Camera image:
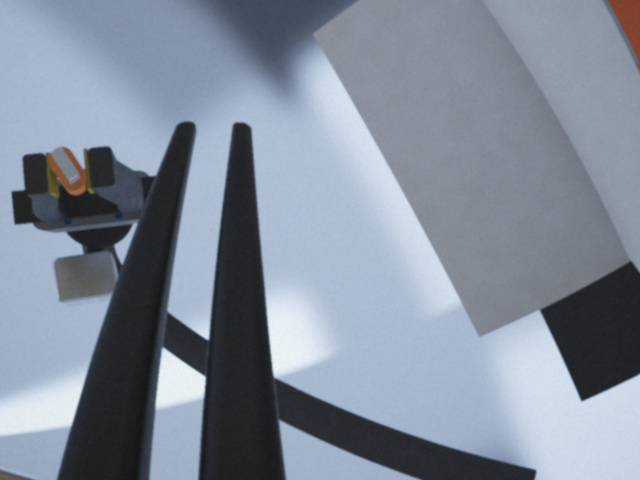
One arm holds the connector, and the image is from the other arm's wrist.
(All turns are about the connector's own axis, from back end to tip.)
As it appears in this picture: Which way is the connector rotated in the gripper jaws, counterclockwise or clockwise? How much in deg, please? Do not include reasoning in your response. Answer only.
counterclockwise, 29°
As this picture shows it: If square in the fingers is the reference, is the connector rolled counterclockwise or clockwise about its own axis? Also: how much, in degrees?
counterclockwise, 29°
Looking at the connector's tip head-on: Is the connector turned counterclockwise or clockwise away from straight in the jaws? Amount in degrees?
counterclockwise, 29°
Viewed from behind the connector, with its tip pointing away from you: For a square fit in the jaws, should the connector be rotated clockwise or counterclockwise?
counterclockwise
